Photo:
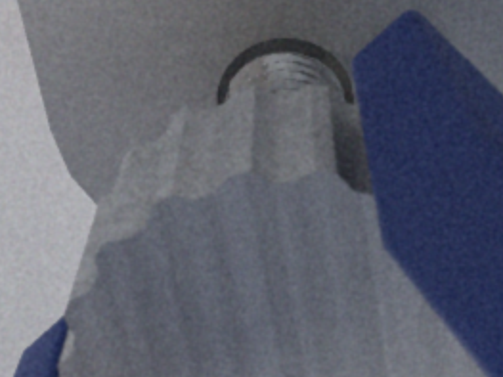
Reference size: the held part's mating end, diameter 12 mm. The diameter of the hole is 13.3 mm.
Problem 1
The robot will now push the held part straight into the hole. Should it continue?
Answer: Yes. It's lined up and straight, so guide it straight in.
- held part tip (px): x=284, y=104
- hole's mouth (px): x=285, y=101
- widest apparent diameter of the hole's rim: 137 px
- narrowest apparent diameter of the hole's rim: 123 px
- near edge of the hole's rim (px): x=284, y=37
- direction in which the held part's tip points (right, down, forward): [0.00, -0.34, 0.94]
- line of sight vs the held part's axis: 27°
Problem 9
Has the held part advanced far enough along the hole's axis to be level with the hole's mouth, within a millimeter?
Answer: yes
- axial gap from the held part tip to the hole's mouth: 0.2 mm
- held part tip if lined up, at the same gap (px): x=285, y=101
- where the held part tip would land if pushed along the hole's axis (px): x=284, y=103
